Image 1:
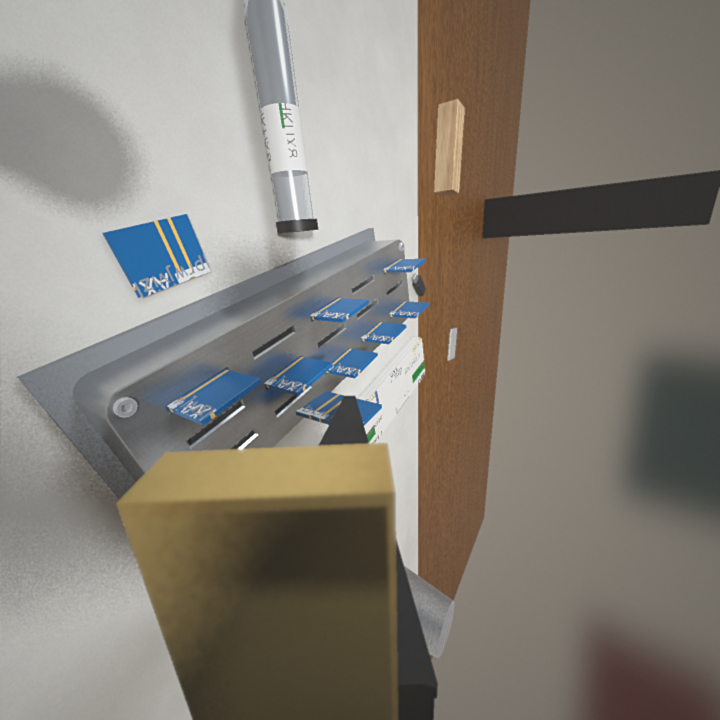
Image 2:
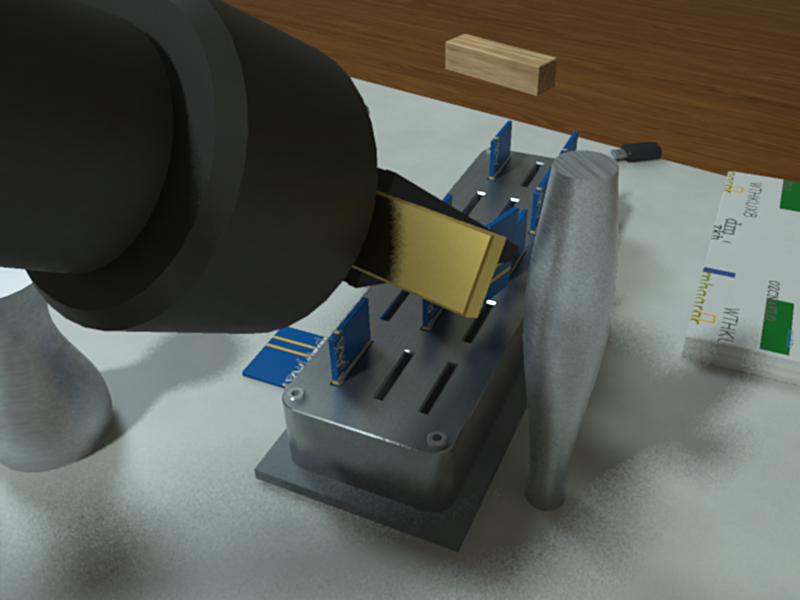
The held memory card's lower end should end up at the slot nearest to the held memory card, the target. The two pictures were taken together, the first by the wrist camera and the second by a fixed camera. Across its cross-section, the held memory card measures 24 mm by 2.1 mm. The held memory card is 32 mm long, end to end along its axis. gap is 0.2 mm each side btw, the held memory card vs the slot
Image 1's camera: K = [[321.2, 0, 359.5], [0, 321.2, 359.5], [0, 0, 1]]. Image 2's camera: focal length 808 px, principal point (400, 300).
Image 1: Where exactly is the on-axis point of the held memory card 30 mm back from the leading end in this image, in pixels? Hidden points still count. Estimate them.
(366, 416)
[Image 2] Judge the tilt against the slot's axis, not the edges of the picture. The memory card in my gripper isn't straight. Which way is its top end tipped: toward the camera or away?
Away from the camera.
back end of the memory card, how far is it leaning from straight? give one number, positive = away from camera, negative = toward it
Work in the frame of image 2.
+3°
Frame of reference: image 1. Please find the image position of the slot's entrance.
(294, 398)
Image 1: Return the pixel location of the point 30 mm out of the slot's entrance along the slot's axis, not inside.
(343, 412)
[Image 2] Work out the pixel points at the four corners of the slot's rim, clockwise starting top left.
(487, 301), (494, 302), (470, 342), (463, 340)
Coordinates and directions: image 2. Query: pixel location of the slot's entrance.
(479, 321)
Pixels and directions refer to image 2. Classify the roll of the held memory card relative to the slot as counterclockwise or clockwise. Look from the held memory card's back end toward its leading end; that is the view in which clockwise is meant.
clockwise
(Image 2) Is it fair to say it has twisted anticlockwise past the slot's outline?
No
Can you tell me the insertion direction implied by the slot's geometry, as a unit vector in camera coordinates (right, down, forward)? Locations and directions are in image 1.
[-0.83, -0.14, 0.54]
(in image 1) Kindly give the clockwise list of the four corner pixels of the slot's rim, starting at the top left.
(275, 411), (309, 382), (310, 386), (277, 415)
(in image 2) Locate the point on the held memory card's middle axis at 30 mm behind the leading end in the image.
(497, 224)
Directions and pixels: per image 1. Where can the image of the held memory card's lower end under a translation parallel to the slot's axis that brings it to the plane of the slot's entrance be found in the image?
(298, 398)
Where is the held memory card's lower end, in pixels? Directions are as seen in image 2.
(487, 299)
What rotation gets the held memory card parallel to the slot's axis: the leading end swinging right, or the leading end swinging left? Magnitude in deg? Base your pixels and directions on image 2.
right, 4 degrees
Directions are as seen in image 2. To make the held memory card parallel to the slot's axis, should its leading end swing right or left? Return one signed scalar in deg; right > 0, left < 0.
+4
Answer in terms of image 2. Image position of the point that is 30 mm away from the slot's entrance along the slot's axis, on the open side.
(481, 251)
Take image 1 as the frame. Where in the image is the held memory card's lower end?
(311, 402)
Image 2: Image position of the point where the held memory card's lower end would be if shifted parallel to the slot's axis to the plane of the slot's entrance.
(486, 318)
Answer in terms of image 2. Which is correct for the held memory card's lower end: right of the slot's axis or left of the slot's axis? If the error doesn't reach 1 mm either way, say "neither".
right
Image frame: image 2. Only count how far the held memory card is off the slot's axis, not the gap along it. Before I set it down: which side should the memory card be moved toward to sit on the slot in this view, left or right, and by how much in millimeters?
Left, 2.5 millimeters
